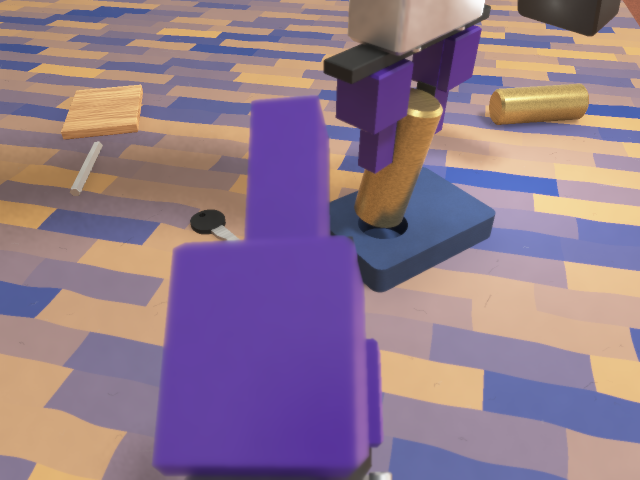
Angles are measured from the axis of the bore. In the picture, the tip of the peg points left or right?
left
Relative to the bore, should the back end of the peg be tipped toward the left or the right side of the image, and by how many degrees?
Toward the left side, 12 degrees
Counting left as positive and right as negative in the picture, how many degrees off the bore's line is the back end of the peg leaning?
-12°
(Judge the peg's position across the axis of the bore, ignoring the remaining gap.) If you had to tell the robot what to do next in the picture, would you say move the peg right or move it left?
I'd say move it right.
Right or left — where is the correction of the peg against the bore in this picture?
Right
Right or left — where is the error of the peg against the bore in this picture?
Left
